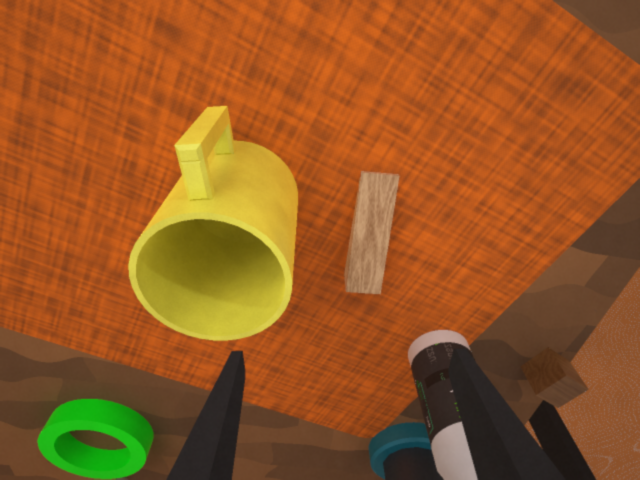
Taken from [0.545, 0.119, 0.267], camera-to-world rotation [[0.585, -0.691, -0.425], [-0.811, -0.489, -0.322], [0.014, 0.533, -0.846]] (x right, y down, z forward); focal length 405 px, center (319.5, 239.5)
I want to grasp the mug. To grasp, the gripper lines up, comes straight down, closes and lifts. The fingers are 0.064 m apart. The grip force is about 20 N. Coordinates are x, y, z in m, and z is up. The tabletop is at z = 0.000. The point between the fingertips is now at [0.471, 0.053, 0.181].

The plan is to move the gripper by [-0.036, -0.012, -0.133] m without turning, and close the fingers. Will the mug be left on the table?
No.
